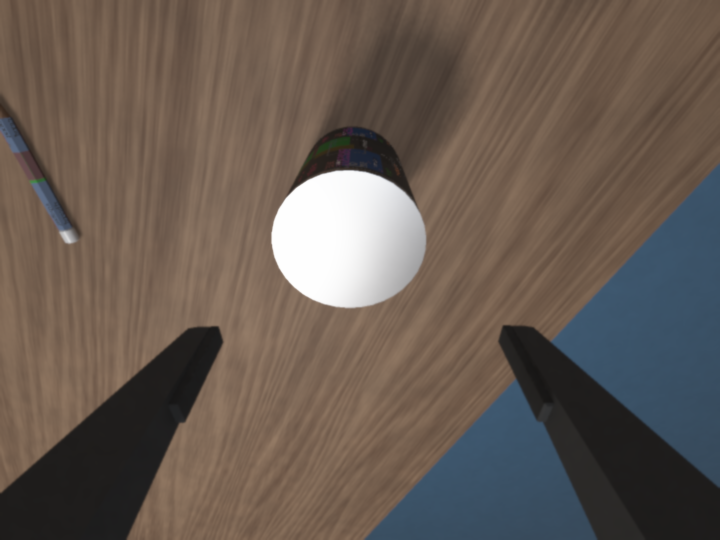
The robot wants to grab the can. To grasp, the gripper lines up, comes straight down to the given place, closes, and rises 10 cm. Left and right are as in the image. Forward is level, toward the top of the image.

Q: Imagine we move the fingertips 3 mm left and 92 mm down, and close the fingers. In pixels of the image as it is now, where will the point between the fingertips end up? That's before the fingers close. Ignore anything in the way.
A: (354, 214)

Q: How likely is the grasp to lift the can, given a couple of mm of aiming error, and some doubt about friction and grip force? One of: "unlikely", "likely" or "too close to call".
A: likely
